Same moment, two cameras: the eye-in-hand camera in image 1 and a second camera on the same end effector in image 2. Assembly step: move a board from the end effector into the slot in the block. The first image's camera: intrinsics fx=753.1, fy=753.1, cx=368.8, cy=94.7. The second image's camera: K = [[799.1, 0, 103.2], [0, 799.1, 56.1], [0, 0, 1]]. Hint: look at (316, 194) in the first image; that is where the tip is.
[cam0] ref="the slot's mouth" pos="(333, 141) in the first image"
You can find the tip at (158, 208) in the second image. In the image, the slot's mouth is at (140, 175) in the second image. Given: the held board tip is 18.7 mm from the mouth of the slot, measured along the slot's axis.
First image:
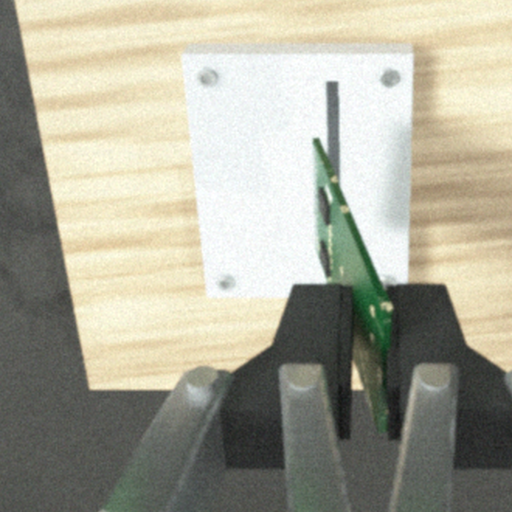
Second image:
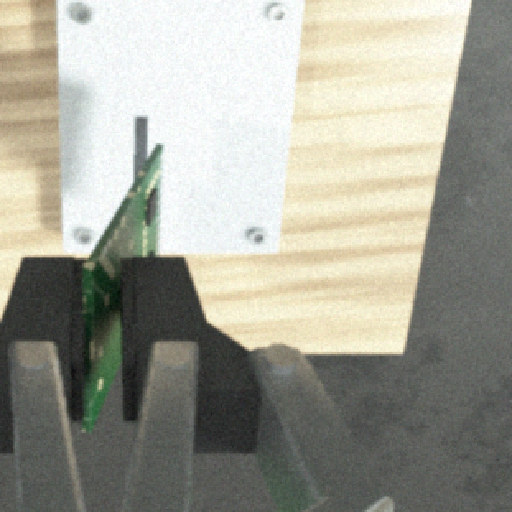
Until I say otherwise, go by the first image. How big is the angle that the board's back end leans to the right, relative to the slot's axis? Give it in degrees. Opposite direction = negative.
17

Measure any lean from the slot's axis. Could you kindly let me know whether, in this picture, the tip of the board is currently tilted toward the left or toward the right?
The tip is tilted toward the left.

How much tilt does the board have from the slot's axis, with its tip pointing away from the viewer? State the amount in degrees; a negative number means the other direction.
-5

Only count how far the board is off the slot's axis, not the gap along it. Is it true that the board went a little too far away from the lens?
Yes

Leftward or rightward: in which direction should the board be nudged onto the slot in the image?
Rightward
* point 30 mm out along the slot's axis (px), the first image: (326, 207)
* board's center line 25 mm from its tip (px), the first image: (345, 270)
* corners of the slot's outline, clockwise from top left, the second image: (134, 116), (148, 116), (145, 231), (132, 231)
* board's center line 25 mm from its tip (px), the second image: (128, 269)
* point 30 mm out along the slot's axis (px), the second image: (146, 255)
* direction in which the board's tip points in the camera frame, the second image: [0.28, -0.27, 0.92]
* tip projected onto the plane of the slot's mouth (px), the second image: (153, 163)
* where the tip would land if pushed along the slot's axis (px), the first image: (321, 154)

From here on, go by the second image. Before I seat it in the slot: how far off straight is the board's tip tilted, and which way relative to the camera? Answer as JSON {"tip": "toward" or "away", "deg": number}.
{"tip": "away", "deg": 9}

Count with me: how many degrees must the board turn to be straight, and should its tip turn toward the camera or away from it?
9 degrees, toward the camera.

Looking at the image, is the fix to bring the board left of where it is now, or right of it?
The fix is to bring it left.
